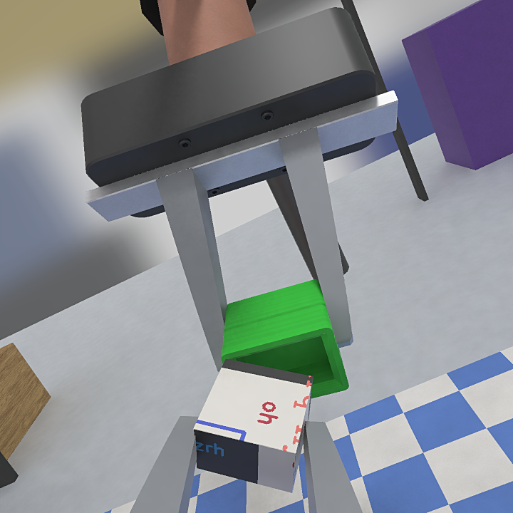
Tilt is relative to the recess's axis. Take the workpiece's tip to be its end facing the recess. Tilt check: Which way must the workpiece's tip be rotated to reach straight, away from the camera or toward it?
The tip must be rotated 5° away from the camera.
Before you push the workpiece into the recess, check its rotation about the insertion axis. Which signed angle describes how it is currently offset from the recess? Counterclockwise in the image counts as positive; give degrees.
-20°
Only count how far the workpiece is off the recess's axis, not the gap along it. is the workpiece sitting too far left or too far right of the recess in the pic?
too far left
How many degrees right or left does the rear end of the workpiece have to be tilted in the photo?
16° right.
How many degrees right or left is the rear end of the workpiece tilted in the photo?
16° left.
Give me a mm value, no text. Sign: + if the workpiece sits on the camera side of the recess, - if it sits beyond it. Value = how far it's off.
-1.1
